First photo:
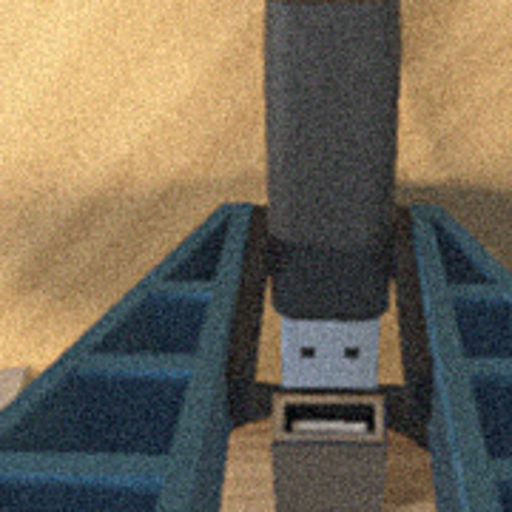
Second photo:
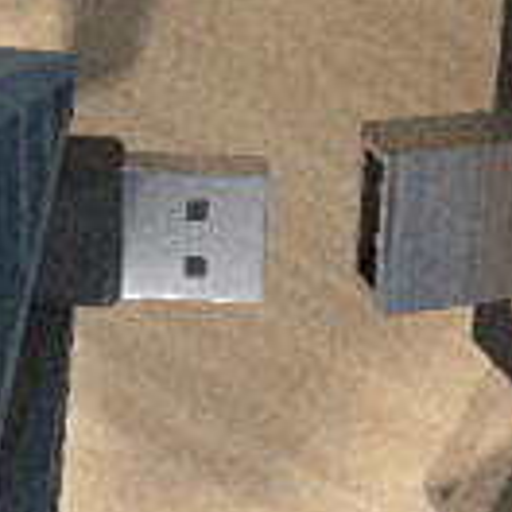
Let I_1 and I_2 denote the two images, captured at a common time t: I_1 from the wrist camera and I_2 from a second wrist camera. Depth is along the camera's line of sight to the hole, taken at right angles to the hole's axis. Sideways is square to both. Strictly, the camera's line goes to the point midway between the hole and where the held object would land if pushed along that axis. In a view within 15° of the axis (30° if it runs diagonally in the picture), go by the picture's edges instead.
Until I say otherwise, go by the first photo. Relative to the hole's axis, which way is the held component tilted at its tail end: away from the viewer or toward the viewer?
away
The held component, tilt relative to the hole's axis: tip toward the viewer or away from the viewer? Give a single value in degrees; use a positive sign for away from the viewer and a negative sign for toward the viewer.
-14
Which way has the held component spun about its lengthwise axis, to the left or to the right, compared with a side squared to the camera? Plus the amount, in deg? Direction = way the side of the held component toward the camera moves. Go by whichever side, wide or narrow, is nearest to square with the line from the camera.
0 deg
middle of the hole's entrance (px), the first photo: (329, 418)
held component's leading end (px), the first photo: (329, 376)
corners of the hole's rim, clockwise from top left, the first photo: (283, 402), (375, 403), (376, 434), (282, 433)
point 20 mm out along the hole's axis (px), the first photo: (330, 324)
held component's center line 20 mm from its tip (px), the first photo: (330, 245)
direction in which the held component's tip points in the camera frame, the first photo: [0.00, 0.87, 0.50]
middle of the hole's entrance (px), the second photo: (370, 219)
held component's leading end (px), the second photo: (265, 229)
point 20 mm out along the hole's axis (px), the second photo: (138, 238)
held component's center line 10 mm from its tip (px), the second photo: (144, 224)
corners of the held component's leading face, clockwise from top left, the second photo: (267, 154), (269, 175), (263, 303), (261, 278)
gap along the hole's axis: 9.3 mm
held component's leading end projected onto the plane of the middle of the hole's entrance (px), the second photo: (370, 219)
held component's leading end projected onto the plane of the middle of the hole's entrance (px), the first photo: (329, 417)
